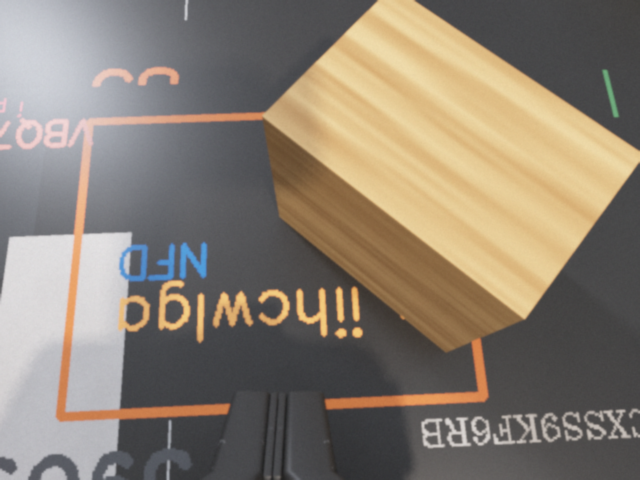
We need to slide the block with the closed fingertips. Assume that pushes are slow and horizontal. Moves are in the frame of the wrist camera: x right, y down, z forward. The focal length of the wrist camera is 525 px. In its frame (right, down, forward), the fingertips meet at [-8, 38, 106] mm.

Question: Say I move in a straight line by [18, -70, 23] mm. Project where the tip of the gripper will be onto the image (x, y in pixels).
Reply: [362, 110]

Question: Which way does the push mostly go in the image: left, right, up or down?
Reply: up

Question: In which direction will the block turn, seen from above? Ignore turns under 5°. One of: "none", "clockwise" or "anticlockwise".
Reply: clockwise

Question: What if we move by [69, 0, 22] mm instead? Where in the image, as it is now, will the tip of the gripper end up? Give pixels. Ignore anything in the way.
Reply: [572, 396]

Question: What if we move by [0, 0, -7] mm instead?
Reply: [277, 443]
